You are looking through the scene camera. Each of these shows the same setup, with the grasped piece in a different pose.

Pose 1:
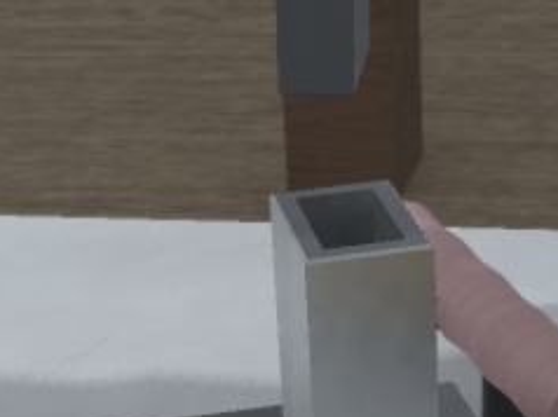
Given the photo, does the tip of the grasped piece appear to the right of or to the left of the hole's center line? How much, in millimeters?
Left, 1.8 mm
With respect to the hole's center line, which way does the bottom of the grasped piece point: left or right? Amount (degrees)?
Left, 2.0 degrees
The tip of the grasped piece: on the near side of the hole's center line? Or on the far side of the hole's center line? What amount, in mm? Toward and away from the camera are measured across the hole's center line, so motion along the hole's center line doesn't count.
Near side, 1.0 mm

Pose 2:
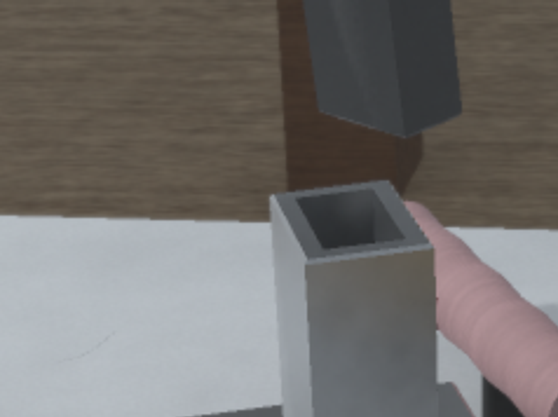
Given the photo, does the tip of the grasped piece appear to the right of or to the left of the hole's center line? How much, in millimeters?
Right, 4.6 mm
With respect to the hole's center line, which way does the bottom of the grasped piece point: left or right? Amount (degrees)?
Right, 5.1 degrees
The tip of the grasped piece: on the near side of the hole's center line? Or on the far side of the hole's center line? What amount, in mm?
Far side, 3.1 mm

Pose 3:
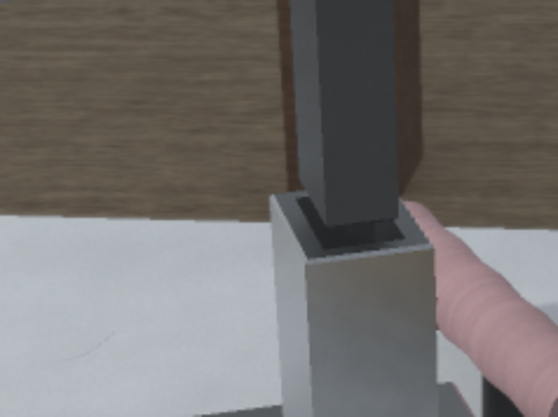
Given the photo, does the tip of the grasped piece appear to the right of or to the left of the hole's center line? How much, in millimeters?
0.0 mm
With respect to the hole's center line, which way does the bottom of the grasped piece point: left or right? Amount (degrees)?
0.0 degrees
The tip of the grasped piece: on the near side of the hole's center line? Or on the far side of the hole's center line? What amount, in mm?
0.0 mm

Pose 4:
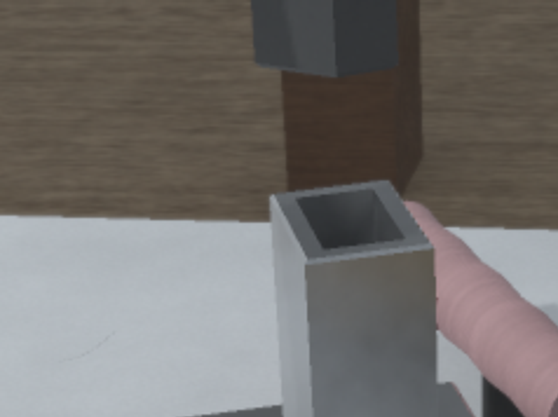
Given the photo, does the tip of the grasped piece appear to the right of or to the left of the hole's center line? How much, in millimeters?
Left, 1.7 mm
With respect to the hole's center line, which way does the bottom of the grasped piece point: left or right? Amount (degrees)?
Right, 0.3 degrees
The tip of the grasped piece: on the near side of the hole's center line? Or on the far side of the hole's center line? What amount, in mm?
Near side, 0.1 mm

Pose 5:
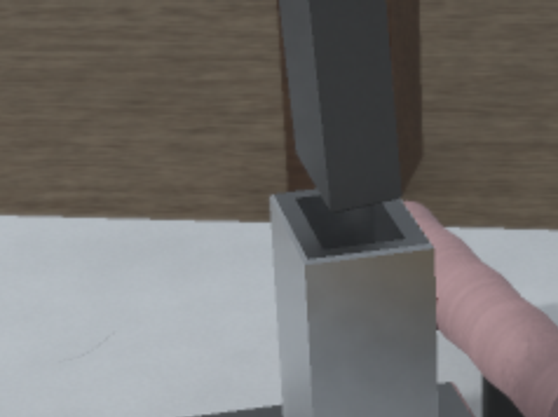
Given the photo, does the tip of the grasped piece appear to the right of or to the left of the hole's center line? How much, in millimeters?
Right, 0.1 mm
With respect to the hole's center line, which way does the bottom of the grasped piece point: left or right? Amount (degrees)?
Right, 2.9 degrees
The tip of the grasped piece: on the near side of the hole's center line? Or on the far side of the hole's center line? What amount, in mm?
Far side, 2.2 mm

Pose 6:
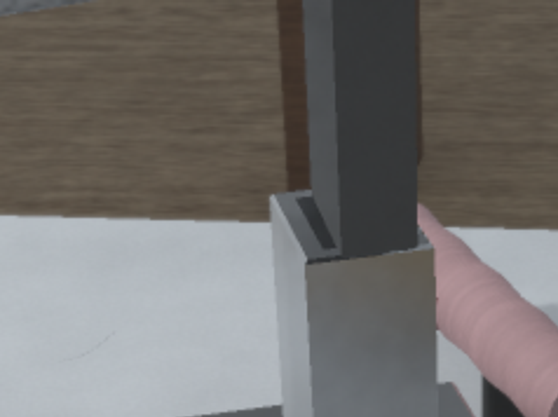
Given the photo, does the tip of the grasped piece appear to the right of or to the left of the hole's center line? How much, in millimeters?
Right, 1.4 mm
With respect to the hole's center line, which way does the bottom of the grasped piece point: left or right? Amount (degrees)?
Left, 0.4 degrees
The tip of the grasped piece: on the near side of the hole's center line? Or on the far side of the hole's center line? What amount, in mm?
Near side, 12.0 mm

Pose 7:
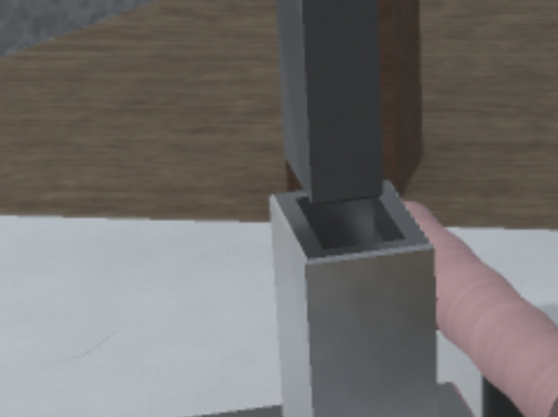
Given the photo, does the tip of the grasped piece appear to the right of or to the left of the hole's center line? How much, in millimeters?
Left, 1.5 mm
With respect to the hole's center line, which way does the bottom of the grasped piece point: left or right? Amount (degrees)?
Left, 0.2 degrees
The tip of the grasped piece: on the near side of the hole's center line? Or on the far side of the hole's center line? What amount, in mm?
Far side, 3.4 mm

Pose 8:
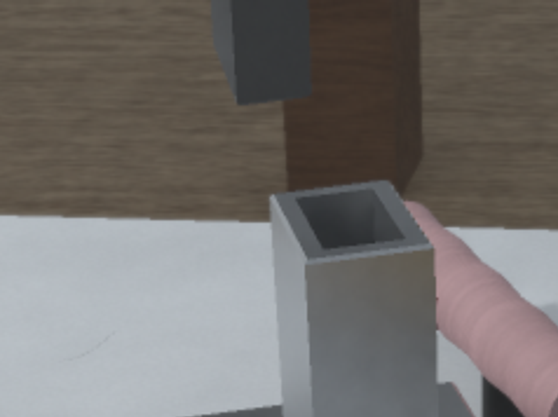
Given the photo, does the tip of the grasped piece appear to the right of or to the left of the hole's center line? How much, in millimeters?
Left, 8.1 mm
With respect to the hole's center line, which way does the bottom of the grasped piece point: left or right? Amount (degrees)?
Left, 1.0 degrees
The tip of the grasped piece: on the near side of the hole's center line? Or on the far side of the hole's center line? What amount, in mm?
Far side, 0.5 mm
